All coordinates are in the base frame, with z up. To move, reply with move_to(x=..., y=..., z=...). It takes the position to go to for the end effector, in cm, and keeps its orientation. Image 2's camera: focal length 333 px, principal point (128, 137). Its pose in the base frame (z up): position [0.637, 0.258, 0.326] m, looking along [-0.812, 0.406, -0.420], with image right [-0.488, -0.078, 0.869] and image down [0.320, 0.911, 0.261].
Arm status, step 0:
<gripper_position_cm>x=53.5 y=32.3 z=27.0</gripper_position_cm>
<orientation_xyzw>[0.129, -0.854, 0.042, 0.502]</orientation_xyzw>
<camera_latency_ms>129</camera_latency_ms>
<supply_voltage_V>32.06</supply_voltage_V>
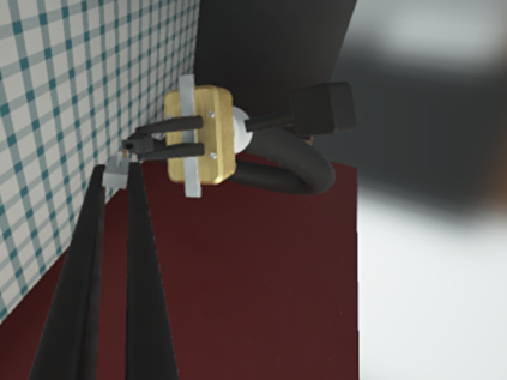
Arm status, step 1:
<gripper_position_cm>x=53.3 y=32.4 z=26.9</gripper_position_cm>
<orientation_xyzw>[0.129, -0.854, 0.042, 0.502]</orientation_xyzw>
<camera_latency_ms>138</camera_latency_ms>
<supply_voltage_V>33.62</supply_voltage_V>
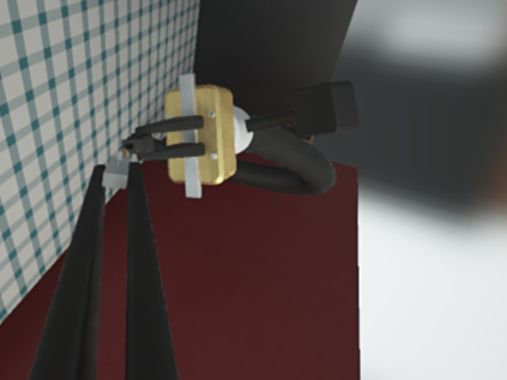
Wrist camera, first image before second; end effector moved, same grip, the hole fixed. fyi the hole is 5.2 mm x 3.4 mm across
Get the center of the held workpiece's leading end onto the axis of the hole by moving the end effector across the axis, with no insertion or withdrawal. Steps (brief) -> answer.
Now at x=53.3 y=32.4 z=26.9
Move by x=0.0 y=-0.1 z=-0.3
x: 53.3 + 0.0 = 53.3
y: 32.4 - 0.1 = 32.3
z: 26.9 - 0.3 = 26.6
Answer: move_to(x=53.3, y=32.3, z=26.6)
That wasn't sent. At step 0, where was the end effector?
x=53.5 y=32.3 z=27.0
